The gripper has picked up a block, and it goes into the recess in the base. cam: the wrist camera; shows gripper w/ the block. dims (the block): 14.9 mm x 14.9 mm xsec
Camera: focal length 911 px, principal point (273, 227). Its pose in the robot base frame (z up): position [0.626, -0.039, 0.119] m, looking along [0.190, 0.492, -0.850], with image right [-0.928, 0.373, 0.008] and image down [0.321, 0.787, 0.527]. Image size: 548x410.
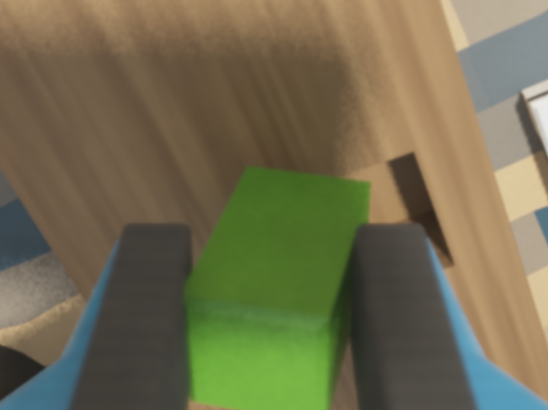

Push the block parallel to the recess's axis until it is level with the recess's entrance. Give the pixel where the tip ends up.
(308, 204)
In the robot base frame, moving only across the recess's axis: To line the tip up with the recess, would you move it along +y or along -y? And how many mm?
7.0 mm +y
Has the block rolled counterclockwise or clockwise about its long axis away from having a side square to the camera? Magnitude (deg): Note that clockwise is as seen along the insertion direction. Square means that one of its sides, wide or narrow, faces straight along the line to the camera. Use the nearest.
16° counterclockwise
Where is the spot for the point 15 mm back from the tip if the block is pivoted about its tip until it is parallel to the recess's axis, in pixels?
(315, 292)
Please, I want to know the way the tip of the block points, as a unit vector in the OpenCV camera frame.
[0.25, -0.57, 0.78]
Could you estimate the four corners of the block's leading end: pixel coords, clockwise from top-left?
(257, 169), (364, 183), (359, 269), (259, 255)
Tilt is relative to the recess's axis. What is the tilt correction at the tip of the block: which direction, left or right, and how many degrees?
Left, 15°
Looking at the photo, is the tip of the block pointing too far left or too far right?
It's pointing too far right.
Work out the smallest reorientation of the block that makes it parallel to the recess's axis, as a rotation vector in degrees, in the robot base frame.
[-2, -15, 0]
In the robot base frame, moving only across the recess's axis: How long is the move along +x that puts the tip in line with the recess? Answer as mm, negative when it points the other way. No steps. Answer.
-5.5
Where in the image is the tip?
(309, 220)
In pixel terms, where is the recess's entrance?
(367, 233)
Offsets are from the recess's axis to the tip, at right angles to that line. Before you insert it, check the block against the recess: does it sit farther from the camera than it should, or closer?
Closer
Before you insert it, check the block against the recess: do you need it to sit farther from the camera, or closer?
Farther
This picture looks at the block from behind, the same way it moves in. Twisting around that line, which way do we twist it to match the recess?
Counterclockwise.
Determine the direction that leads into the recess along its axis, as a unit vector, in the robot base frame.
[0.00, 0.00, -1.00]
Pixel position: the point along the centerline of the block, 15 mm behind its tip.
(280, 297)
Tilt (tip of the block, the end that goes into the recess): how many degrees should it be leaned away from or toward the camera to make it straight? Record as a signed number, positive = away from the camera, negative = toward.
2°
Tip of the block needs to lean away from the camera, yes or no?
Yes
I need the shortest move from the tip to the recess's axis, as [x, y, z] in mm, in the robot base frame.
[-5.5, 7.0, 0.0]
